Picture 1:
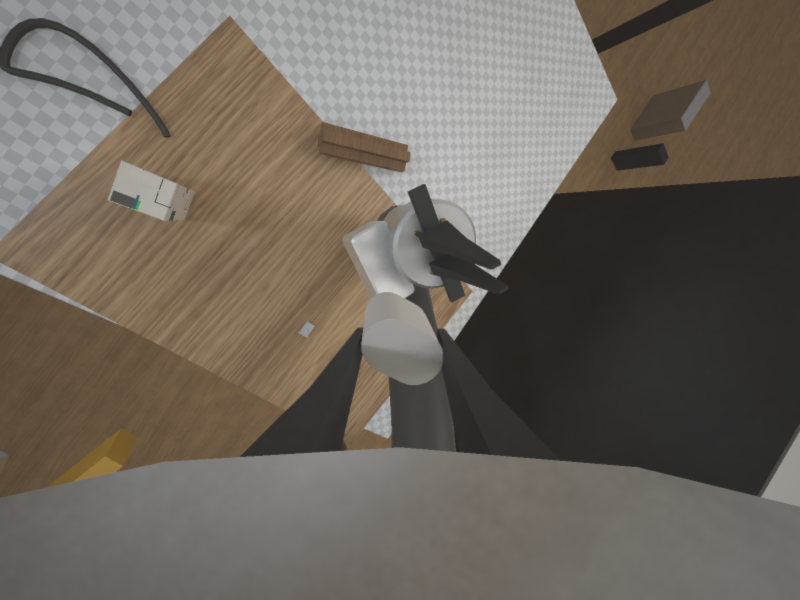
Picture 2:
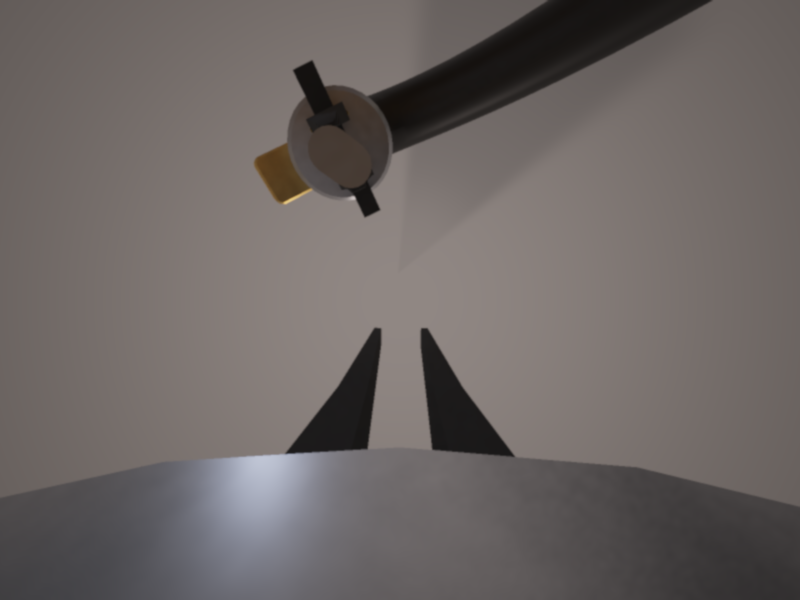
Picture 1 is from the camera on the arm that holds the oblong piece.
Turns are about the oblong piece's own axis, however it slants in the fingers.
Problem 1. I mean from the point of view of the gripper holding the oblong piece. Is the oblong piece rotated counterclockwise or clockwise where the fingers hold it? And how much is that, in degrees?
30° clockwise
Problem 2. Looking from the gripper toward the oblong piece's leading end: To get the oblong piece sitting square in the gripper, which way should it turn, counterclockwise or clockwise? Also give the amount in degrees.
30° counterclockwise
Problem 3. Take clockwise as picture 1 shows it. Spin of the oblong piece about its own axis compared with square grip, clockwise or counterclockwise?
Clockwise
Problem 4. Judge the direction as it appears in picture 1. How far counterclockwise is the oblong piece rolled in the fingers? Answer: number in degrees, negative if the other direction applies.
-30
